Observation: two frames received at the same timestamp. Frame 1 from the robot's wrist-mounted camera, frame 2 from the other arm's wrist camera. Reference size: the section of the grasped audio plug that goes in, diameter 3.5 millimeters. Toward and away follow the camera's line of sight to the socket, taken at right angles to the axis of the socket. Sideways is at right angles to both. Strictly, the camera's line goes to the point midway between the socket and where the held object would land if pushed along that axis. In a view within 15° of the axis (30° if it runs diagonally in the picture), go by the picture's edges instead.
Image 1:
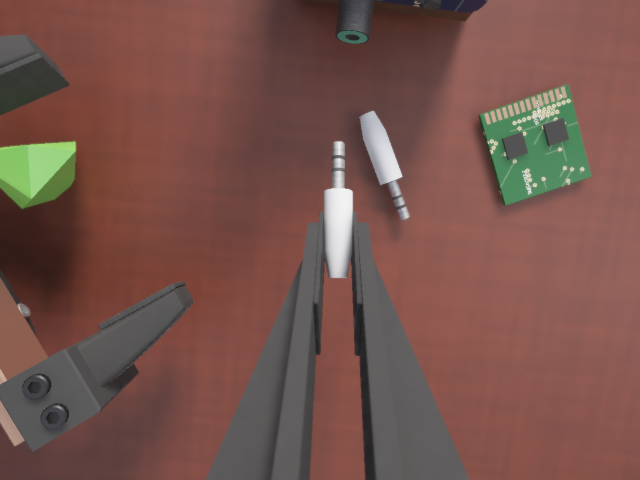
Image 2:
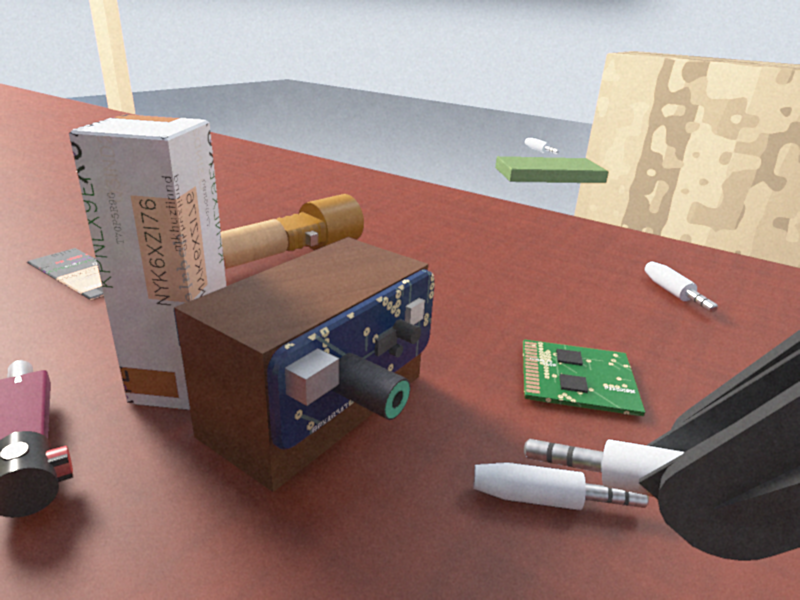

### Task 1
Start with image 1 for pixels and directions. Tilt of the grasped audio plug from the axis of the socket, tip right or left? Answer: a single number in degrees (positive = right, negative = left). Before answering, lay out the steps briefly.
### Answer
Tip at [338, 142]
30 mm back along its center line: [337, 250]
If it were straight, that would be at [324, 248]
The difference has a component of 12.8 px right
At about 3.62 px/mm, that's 12.8 / 3.62 = 3.5 mm
Its tail end leans asin(3.5 / 30) = 7° that way, so its tip points left
=> -7

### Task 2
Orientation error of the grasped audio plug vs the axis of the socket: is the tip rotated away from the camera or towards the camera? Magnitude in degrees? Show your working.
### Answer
If it were straight, the grasped audio plug would be seen about 83° from end-on
It's seen about 69° from end-on
Its tail end leans 83 - 69 = 14° towards the camera, so its tip points away from the camera
=> away, 14°

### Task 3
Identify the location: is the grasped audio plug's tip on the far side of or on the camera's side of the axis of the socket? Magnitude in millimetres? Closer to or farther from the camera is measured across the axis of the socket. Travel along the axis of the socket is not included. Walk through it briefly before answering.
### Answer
Image 1: tip at [338, 142], socket at [352, 37]
Image 2: tip at [526, 448], socket at [397, 399]
Let g be the gap along the axis, d the offset away from image 1's camera, and s the offset to the right in image 1
s ≈ -0.2 mm
In image 1 it looks 25.9 mm out along the axis: 0.93 g + 0.36 d = 25.9
In image 2 it looks -2.4 mm across the axis (down is positive): 0.71 d - 0.7 s = -2.4
Solving: g = 29.2 mm, d = -3.6 mm
=> camera's side, 3.6 mm
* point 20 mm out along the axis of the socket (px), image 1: [342, 111]
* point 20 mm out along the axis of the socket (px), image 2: [480, 440]
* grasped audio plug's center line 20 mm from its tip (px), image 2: [645, 470]
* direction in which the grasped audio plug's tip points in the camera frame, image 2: [-0.85, -0.04, 0.52]
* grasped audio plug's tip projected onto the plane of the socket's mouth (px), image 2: [397, 386]
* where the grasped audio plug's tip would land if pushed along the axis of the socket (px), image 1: [352, 31]
